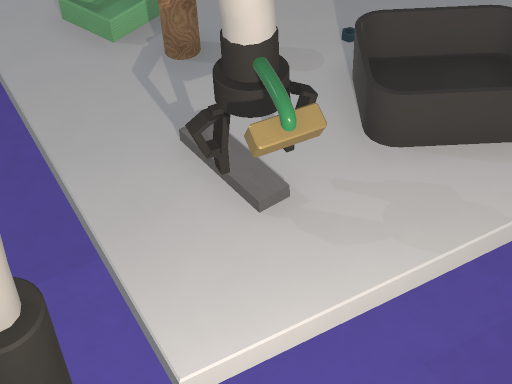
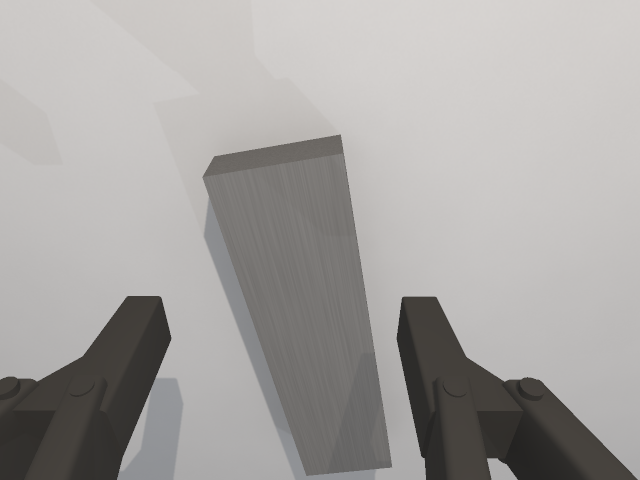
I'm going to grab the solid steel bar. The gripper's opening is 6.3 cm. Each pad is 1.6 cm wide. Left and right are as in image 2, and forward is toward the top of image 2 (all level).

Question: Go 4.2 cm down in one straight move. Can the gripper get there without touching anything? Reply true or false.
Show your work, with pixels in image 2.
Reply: Path of the gripper's tip: (282, 318) to (291, 237)
Height above the table: 3.7 cm to -0.5 cm
After 3.8 cm, a finger hits the table at (384, 225).
Answer: false
